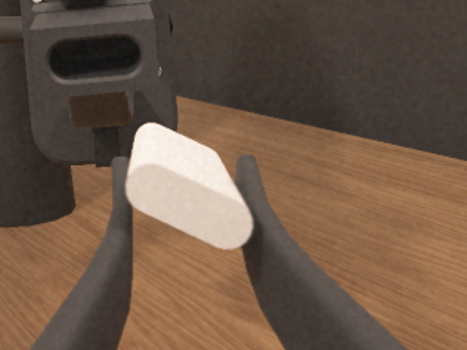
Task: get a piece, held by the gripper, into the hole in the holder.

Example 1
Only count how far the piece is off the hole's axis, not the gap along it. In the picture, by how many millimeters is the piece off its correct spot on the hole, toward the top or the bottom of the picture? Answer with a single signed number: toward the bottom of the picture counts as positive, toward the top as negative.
+20.4 mm

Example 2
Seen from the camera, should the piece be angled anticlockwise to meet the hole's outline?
Yes

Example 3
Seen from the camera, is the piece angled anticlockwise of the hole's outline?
No

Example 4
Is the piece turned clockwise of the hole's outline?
Yes.

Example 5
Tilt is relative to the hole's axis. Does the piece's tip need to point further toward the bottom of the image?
No

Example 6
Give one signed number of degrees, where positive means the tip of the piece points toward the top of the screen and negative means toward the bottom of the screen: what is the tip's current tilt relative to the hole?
-10

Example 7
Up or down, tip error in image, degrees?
Down 10°

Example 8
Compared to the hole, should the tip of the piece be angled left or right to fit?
Left.

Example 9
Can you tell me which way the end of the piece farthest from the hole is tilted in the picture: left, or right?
Left

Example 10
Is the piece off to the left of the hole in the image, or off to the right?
It's off to the right.

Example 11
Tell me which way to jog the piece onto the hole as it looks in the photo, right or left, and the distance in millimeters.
Left, 20.8 millimeters

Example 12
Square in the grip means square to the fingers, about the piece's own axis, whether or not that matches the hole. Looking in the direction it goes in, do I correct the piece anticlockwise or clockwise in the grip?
anticlockwise
